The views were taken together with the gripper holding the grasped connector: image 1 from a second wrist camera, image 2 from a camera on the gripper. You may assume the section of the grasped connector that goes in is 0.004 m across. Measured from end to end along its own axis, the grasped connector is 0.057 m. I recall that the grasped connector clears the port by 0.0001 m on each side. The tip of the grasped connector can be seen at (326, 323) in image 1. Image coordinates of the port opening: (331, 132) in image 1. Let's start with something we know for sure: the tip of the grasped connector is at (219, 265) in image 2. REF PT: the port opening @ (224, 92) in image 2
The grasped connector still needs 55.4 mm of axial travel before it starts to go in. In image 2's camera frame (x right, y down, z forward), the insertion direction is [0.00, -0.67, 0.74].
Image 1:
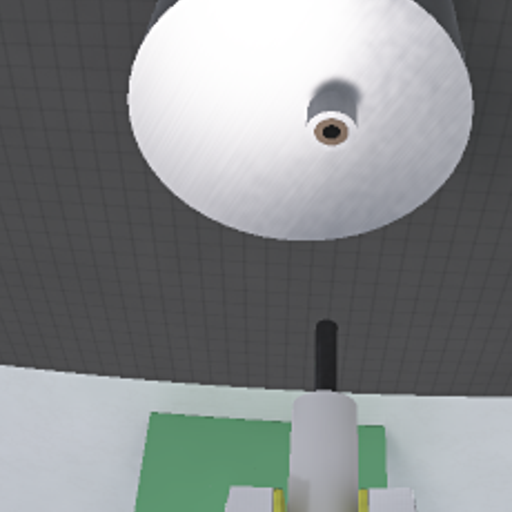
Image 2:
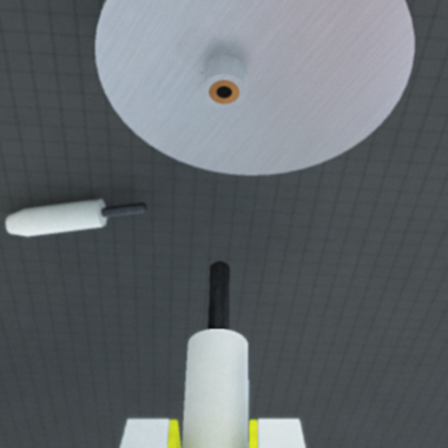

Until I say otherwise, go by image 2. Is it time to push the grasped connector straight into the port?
Yes. It's lined up and straight, so push it straight in.

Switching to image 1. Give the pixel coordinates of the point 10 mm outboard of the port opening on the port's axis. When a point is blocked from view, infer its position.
(330, 160)

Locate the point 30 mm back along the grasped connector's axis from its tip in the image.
(323, 471)

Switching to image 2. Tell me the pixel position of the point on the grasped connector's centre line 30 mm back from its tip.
(216, 408)

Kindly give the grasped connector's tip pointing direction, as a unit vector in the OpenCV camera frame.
[0.00, -0.68, 0.74]

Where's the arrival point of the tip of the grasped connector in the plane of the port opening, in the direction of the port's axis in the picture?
(224, 92)

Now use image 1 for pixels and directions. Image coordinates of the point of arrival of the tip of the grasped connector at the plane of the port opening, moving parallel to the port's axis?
(331, 132)
